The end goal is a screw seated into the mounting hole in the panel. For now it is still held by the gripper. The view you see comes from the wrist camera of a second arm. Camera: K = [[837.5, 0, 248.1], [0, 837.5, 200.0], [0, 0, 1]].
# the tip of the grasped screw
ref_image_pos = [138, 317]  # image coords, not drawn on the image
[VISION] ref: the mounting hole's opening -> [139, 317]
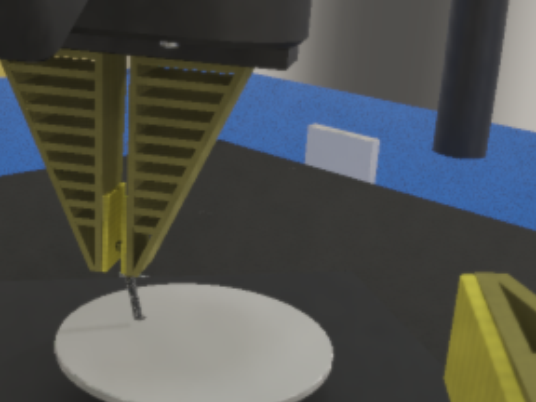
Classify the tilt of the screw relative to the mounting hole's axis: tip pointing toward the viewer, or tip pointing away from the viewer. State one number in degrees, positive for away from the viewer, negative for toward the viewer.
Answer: -4.5

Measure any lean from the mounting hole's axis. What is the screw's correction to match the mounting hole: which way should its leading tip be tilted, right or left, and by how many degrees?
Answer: Left, 13.1 degrees

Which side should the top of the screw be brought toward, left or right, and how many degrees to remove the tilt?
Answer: Right, 13.1°

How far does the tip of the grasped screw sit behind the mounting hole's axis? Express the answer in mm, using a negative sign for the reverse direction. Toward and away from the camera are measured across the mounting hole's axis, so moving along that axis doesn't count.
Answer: -4.5

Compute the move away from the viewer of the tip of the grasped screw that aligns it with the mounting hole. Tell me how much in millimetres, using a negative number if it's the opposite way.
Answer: 4.5
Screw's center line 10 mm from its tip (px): [131, 287]
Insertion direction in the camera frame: [-0.07, 0.95, 0.29]
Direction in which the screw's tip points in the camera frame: [0.16, 0.96, 0.24]
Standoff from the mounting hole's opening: 2.1 mm
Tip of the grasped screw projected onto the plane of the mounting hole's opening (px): [138, 323]
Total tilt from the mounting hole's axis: 13.8°
